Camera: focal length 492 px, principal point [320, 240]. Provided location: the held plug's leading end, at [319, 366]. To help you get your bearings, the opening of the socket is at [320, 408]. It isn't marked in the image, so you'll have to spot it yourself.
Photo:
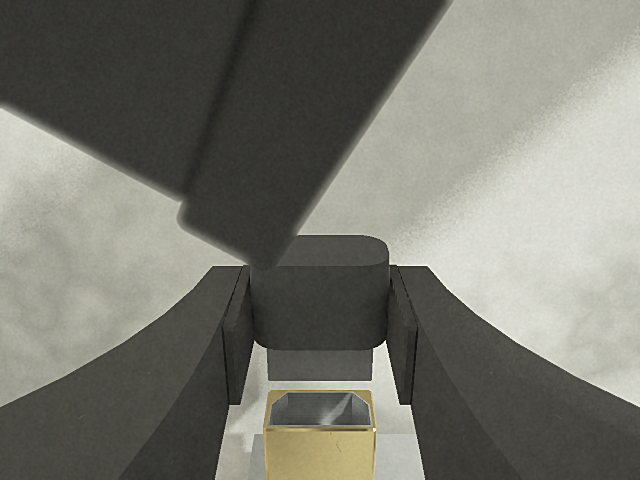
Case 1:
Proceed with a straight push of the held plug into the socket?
Yes. It's lined up and straight, so push it straight in.
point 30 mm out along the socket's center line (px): [320, 295]
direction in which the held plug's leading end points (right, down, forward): [0.00, 0.93, 0.37]
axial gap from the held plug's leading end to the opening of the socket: 11.7 mm
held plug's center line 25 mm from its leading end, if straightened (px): [320, 266]
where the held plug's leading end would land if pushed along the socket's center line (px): [319, 407]
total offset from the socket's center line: 0.1 mm
